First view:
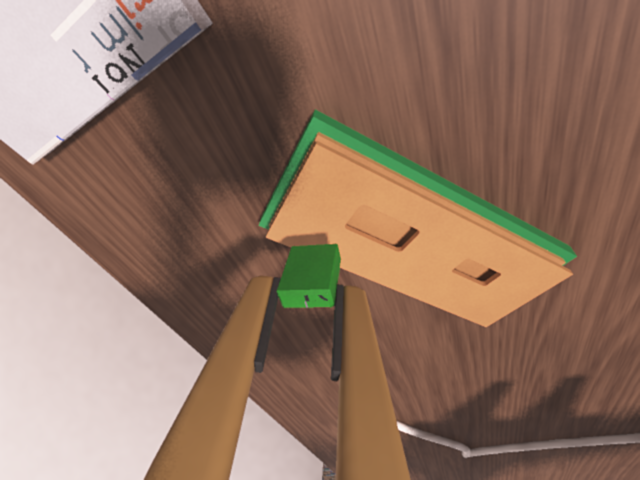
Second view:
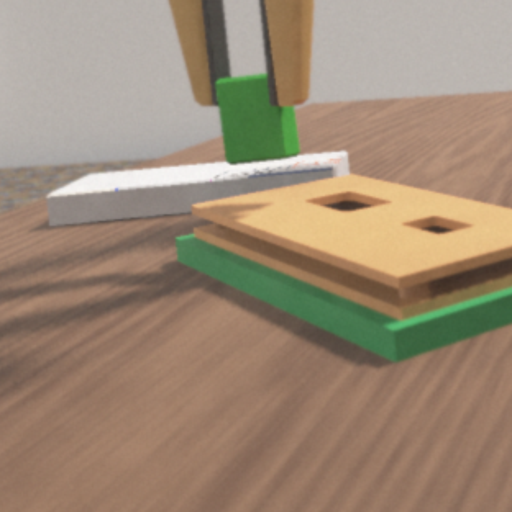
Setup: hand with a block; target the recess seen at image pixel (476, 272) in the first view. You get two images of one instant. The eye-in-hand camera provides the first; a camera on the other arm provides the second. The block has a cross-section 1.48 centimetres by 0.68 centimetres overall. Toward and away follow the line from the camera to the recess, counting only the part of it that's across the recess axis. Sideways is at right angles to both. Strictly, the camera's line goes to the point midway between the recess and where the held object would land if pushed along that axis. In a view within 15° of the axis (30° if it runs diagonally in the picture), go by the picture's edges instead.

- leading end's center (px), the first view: (316, 251)
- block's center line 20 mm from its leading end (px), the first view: (304, 300)
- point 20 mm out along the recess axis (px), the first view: (493, 320)
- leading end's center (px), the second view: (263, 161)
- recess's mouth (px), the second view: (437, 224)
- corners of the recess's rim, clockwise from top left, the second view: (398, 223), (434, 215), (476, 225), (439, 234)
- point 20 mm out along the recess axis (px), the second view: (428, 127)
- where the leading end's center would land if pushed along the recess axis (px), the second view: (268, 202)
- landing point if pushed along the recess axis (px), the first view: (319, 230)
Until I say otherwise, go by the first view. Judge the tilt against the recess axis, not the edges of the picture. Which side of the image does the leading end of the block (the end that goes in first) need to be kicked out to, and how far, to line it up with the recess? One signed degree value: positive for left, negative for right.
4°
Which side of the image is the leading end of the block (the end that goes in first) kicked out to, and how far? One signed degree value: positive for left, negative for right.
-4°
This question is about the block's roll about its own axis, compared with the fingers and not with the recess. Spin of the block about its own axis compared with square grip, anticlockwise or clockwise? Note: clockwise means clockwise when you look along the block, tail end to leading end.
anticlockwise
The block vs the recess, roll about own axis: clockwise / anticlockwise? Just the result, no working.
anticlockwise
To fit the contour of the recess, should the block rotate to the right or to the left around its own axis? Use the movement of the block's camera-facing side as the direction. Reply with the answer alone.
right
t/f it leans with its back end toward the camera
true
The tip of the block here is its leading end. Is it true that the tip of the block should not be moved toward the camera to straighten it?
No
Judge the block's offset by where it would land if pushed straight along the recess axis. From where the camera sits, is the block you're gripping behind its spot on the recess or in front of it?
In front
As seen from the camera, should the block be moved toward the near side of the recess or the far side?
far
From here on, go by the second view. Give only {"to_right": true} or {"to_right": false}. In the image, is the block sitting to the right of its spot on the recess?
{"to_right": false}
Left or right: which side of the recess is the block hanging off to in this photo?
left
